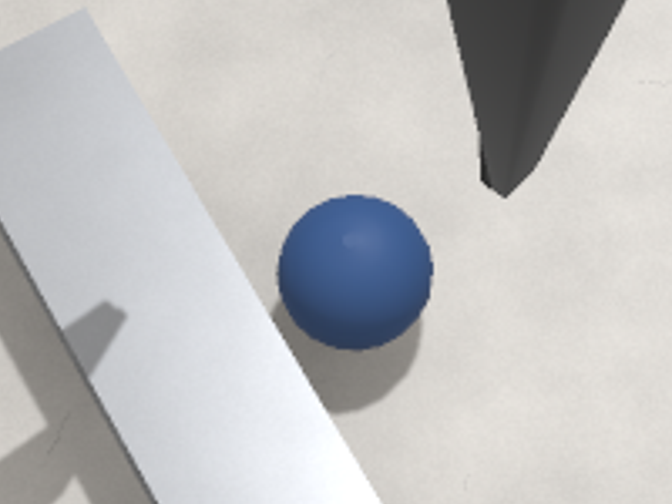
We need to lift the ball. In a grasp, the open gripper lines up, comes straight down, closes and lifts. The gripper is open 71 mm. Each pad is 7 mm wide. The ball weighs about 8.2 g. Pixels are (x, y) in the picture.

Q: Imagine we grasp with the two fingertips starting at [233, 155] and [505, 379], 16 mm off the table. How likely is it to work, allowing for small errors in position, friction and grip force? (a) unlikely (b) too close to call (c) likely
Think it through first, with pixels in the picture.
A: Way in: clear.
The fingers overlap it by 13 mm from their tips.
Width at the pads: 28 mm
Once gripped, the pads press on it about 10° from head-on.
Weight: about 8.2 g
Center of mass: [355, 272], 2 mm horizontally from the middle of where it's gripped
The pads can hold that.
Answer: c
